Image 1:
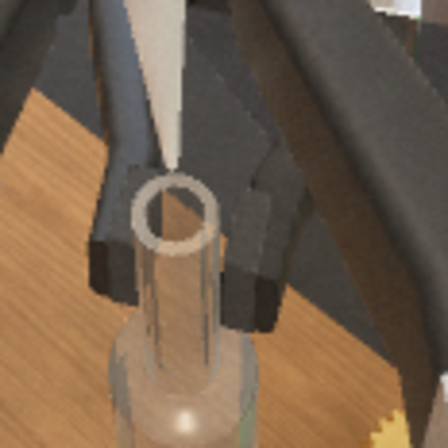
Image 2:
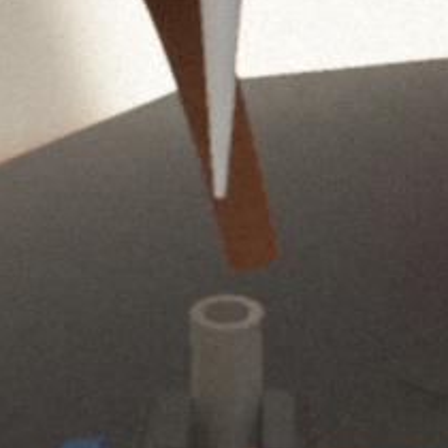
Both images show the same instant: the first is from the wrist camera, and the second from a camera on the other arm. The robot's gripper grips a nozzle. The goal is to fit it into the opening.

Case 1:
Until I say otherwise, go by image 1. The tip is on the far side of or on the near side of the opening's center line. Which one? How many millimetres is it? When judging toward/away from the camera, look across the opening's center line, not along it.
5 mm to the near side

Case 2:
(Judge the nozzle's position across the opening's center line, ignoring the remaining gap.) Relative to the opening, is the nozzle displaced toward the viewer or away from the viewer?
Toward the viewer
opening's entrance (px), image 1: (175, 213)
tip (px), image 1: (171, 164)
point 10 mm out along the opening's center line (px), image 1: (173, 181)
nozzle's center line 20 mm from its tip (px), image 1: (164, 88)
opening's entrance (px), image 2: (226, 311)
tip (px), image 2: (219, 195)
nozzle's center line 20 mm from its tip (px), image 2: (221, 85)
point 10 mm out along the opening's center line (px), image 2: (226, 267)
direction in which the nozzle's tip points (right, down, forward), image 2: [-0.02, 0.85, 0.52]
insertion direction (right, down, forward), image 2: [0.00, 0.85, 0.53]
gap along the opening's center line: 23 mm
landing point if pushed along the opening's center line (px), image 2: (220, 301)
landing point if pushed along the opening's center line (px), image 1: (175, 241)

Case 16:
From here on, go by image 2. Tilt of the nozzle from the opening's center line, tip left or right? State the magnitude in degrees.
1 degree left
